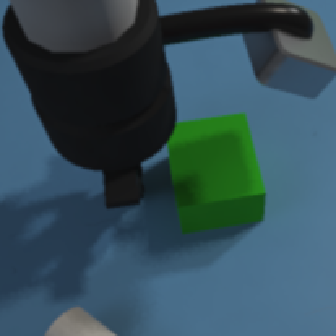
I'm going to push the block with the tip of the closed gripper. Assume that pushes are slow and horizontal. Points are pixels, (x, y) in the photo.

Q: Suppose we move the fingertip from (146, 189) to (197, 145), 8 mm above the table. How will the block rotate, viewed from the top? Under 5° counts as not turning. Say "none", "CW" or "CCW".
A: CW
